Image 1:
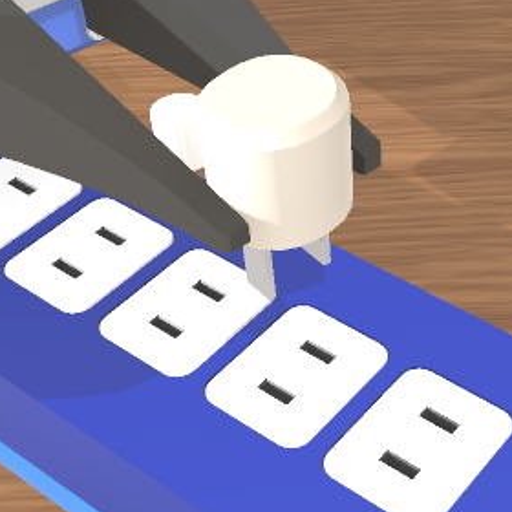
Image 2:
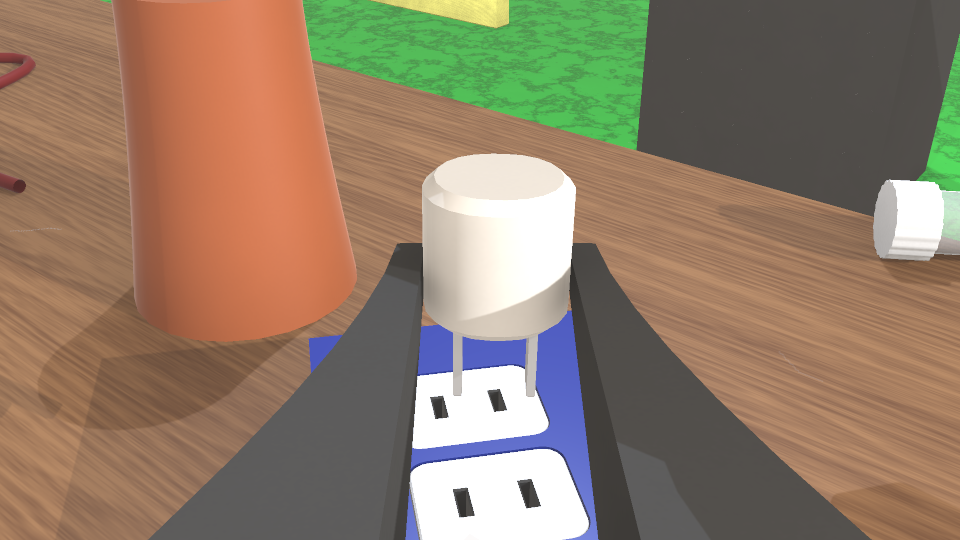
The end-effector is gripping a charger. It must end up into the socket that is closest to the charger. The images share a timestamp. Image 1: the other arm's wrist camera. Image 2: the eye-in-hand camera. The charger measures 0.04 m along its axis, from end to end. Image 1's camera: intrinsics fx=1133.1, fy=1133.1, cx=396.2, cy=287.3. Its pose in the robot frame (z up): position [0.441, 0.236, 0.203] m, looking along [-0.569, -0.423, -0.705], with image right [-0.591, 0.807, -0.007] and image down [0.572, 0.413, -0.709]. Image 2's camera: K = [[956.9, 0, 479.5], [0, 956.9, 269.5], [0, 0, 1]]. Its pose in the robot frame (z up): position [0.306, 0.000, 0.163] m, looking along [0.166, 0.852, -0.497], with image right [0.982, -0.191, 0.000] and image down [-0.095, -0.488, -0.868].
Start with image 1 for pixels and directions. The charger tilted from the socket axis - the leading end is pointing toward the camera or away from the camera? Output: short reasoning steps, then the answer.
If it were straight, the charger would be seen about 46° from end-on
It's seen about 44° from end-on
Its tail end leans 46 - 44 = 2° toward the camera, so its leading end points away from the camera
Answer: away
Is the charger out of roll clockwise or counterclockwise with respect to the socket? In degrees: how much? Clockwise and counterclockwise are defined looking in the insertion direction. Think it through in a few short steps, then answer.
Across its leading end, its midline runs from (258, 292) to (319, 254)
Matched to the socket, that would run from (263, 296) to (314, 250)
So it's rolled about 11° clockwise
Answer: clockwise, 11°
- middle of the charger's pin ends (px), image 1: (289, 273)
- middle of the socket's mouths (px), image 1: (297, 371)
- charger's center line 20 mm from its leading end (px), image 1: (281, 190)
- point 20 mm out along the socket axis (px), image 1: (290, 300)
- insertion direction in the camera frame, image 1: [0.01, 0.71, 0.71]
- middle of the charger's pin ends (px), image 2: (493, 387)
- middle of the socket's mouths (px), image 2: (496, 497)
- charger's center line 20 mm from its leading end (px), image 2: (496, 288)
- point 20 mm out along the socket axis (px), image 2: (497, 414)
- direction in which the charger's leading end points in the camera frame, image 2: [-0.01, 0.88, 0.47]
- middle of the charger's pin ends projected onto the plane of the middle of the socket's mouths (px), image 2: (492, 498)
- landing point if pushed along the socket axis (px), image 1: (299, 368)
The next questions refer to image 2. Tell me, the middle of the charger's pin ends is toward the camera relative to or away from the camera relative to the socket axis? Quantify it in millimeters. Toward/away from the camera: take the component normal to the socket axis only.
toward, 0.3 mm
